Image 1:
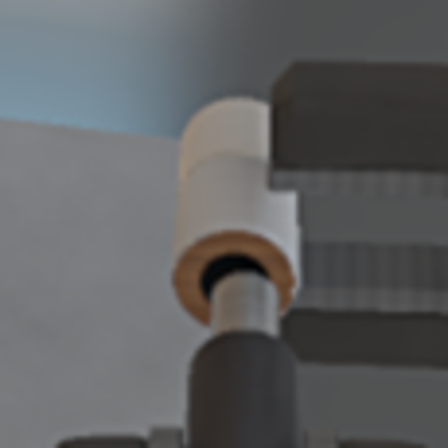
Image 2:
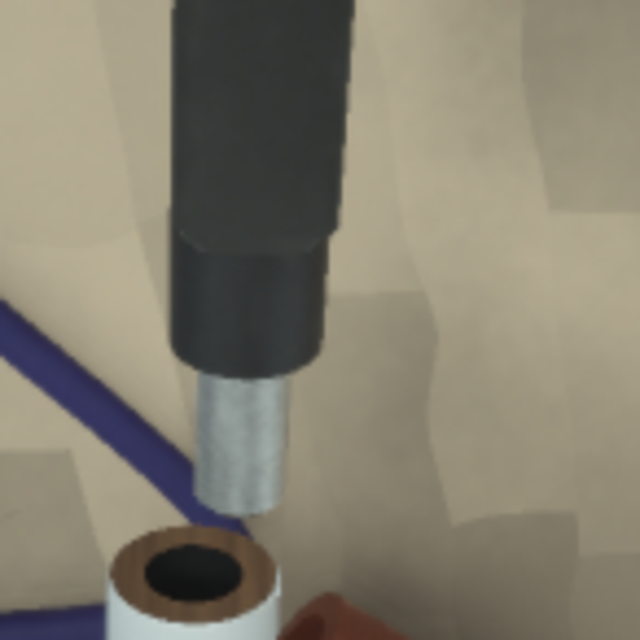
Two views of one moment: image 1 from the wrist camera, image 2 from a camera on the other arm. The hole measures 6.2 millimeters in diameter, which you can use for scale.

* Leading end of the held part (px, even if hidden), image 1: (245, 296)
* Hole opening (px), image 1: (234, 282)
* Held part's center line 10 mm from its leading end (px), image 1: (244, 367)
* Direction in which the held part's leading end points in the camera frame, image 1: [0.04, -0.65, 0.76]
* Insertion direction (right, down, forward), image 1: [0.04, -0.65, 0.76]
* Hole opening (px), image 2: (193, 573)
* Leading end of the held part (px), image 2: (239, 500)
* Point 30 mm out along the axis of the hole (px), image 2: (203, 118)
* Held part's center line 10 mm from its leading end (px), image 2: (245, 355)
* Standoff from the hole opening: 6.2 mm
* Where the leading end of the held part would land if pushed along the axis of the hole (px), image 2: (236, 583)
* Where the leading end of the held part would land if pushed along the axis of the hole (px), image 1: (246, 255)
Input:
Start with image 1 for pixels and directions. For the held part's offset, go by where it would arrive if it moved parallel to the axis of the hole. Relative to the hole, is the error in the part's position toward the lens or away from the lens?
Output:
Toward the lens
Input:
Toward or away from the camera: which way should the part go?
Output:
Away from the camera
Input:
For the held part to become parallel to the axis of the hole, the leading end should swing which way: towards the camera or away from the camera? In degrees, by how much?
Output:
0 deg
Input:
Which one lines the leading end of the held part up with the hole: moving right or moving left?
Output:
Left
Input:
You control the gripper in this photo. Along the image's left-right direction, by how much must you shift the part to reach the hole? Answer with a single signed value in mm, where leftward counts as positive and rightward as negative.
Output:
+1.0 mm
